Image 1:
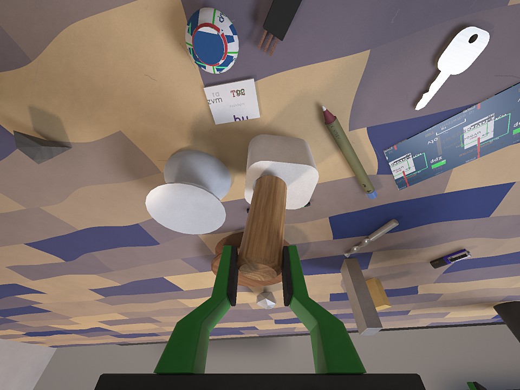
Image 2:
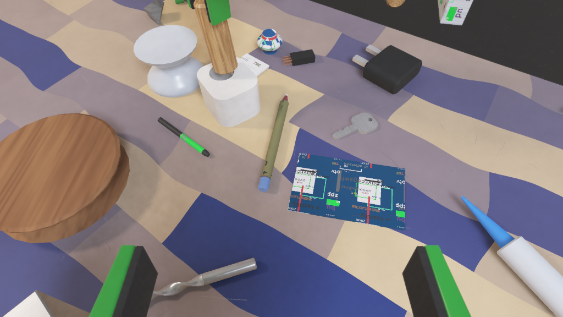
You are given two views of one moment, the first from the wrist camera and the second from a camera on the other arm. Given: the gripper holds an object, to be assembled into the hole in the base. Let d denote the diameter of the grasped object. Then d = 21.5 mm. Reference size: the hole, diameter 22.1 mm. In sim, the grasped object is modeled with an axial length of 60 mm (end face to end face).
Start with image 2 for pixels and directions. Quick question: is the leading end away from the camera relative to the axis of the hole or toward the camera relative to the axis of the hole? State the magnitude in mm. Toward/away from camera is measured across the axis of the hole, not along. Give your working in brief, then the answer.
Image 2: leading end at [226, 68], hole at [221, 72]
Image 1: leading end at [271, 185], hole at [268, 187]
Let g be the gap along the axis, d the offset away from image 2's camera, and s the offset to the right in image 2
s ≈ 4.4 mm
In image 2 it looks 2.3 mm out along the axis: 0.77 g + 0.64 d - 0.01 s = 2.3
In image 1 it looks -1.0 mm out along the axis: 0.67 g - 0.38 d - 0.63 s = -1.0
Solving: g = 2.8 mm, d = 0.3 mm
Final answer: Away, 0.3 mm

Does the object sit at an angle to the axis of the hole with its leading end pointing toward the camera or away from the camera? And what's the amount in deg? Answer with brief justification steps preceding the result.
If it were straight, the object would be seen about 51° from end-on
It's seen about 58° from end-on
Its back end leans 58 - 51 = 7° away from the camera, so its leading end points toward the camera
Final answer: Toward, 7°

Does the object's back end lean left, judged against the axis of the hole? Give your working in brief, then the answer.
Leading end at [226, 68]
30 mm back along its center line: [217, 36]
If it were straight, that would be at [220, 38]
The difference has a component of 2.5 px left
At about 1.26 px/mm, that's 2.5 / 1.26 = 2.0 mm
Its back end leans asin(2.0 / 30) = 4° that way, so its leading end points right
Final answer: Yes

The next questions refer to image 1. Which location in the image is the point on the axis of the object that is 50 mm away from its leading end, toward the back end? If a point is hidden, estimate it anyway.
[261, 252]

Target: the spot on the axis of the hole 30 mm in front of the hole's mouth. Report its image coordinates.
[269, 221]

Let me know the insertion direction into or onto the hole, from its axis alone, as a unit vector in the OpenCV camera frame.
[0.00, -0.70, 0.71]

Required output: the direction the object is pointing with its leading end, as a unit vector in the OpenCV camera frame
[0.14, -0.70, 0.70]

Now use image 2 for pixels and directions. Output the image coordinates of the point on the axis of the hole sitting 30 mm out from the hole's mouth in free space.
[215, 42]

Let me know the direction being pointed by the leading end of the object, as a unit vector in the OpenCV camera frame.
[0.12, 0.66, 0.75]

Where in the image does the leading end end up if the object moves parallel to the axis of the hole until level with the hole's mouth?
[226, 70]

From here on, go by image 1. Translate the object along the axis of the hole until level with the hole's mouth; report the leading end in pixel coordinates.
[271, 183]

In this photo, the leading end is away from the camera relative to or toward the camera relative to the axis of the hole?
Toward

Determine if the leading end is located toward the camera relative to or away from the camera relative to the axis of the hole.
Toward
